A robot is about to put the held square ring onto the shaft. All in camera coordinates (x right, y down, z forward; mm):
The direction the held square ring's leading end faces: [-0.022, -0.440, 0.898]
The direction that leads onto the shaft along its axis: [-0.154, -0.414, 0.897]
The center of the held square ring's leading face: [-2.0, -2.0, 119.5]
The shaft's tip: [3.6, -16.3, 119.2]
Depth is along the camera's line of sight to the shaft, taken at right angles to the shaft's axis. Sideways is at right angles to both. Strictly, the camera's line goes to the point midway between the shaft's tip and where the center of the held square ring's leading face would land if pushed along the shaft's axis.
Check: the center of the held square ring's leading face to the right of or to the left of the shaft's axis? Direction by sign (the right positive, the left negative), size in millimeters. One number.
-11

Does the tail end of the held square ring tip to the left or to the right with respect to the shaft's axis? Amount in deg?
8 deg left

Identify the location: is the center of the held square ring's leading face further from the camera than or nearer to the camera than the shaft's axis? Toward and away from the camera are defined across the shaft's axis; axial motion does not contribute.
Further
